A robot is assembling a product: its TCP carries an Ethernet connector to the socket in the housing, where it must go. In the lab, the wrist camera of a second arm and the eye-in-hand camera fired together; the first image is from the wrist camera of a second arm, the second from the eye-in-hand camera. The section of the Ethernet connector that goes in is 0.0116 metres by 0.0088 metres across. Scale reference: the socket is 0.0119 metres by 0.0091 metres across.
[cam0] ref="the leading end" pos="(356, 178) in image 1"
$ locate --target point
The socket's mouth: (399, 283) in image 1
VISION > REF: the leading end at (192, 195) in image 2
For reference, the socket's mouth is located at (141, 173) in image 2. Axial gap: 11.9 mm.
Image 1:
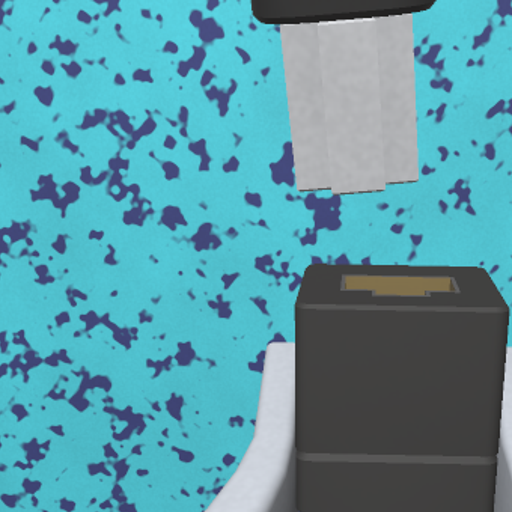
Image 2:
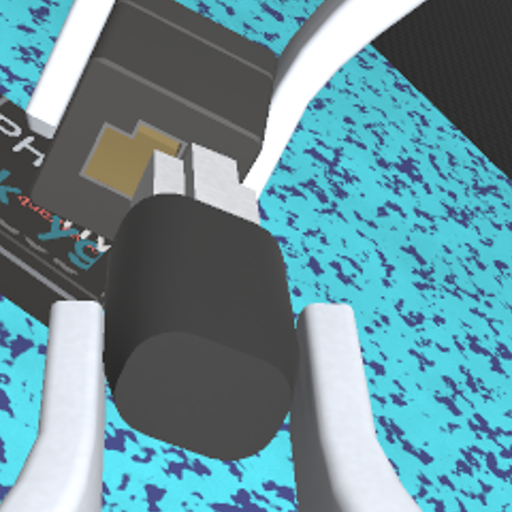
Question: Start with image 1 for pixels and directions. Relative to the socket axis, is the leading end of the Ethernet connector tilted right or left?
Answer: right
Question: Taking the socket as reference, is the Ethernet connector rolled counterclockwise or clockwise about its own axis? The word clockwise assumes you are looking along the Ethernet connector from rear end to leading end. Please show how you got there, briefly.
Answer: Across its leading end, its midline runs from (298, 183) to (415, 173)
Matched to the socket, that would run from (298, 183) to (415, 174)
So it's rolled about 2° counterclockwise
So: counterclockwise
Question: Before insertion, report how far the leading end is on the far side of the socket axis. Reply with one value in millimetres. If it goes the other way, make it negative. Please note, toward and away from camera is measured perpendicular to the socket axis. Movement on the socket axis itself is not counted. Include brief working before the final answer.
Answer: Image 1: leading end at (356, 178), socket at (399, 283)
Image 2: leading end at (192, 195), socket at (141, 173)
Let g be the gap along the axis, d the offset away from image 1's camera, and s the offset to the right in image 1
s ≈ -4.7 mm
In image 1 it looks 10.1 mm out along the axis: 0.98 g + 0.21 d + 0.01 s = 10.1
In image 2 it looks 0.6 mm out along the axis: 0.5 g + 0.85 d - 0.15 s = 0.6
Solving: g = 11.9 mm, d = -7.1 mm
So: -7.1
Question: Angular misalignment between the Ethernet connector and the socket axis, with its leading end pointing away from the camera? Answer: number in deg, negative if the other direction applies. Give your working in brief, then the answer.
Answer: If it were straight, the Ethernet connector would be seen about 84° from end-on
It's seen about 75° from end-on
Its rear end leans 84 - 75 = 9° toward the camera, so its leading end points away from the camera
So: 9
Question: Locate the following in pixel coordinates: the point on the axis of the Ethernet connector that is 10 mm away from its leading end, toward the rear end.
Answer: (349, 71)
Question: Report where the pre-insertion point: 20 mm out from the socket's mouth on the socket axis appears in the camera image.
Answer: (405, 90)
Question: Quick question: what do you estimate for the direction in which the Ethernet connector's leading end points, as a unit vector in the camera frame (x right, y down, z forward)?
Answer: [0.08, 0.87, 0.49]
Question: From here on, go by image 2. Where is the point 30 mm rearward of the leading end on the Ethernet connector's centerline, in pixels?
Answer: (199, 339)
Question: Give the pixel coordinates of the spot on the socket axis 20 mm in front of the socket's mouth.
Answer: (111, 266)
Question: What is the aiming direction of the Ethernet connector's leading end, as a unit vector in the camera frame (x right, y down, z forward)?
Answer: [0.00, -0.56, 0.83]
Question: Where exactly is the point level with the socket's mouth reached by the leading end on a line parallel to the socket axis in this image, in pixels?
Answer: (205, 143)
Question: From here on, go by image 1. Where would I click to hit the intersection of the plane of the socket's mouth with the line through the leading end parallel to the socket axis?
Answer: (354, 297)
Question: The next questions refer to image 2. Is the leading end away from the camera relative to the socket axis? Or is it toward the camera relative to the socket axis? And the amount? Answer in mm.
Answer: toward, 6.0 mm
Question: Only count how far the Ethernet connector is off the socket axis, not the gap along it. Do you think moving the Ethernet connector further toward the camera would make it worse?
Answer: Yes
